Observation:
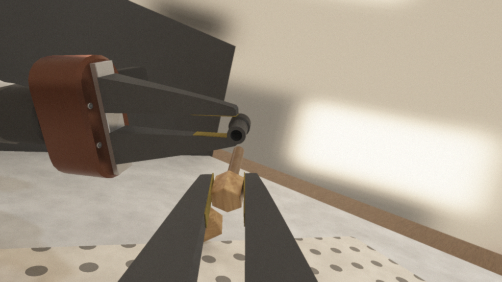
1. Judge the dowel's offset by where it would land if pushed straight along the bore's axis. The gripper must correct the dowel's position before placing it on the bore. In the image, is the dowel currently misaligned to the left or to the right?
To the right
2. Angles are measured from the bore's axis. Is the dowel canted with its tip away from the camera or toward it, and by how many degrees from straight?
Tip toward the camera, 16°
